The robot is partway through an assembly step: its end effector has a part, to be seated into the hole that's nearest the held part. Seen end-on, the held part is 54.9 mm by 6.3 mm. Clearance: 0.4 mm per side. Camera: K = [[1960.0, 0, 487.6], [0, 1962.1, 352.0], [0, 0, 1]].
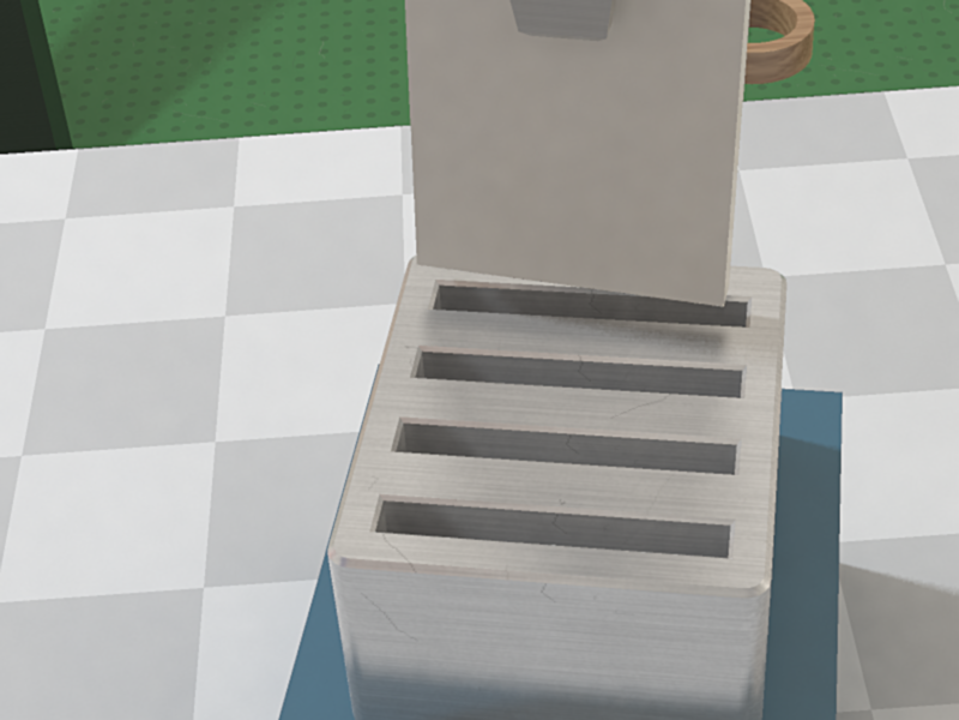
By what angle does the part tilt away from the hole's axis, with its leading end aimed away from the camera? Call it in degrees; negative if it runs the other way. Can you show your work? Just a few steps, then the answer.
Leading end at (571, 276)
30 mm back along its center line: (573, 129)
If it were straight, that would be at (567, 136)
The difference has a component of 7.7 px farther from the camera
At about 3.49 px/mm, that's 7.7 / 3.49 = 2.2 mm
Its rear end leans asin(2.2 / 30) = 4° that way, so its leading end points closer to the camera
So: -4
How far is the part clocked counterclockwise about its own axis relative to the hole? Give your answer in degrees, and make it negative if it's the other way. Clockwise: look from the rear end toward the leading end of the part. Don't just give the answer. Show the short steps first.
Across its leading end, its midline runs from (421, 255) to (726, 297)
Matched to the hole, that would run from (418, 264) to (727, 287)
So it's rolled about 6° clockwise
So: -6
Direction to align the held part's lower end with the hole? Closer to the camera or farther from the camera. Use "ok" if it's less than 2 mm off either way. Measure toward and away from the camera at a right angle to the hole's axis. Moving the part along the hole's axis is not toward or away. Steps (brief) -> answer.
Leading end at (571, 276), hole at (589, 303)
Gap along the axis ≈ 5.9 mm
Pushed straight in, it lands at (572, 301)
Its miss has a component of 2.0 px farther from the camera
Scale that way ≈ 3.63 px/mm
Offset = 2.0 / 3.63 = 0.6 mm
So: ok
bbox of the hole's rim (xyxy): [432, 282, 748, 324]
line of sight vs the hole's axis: 50 deg
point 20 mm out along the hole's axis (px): (587, 213)
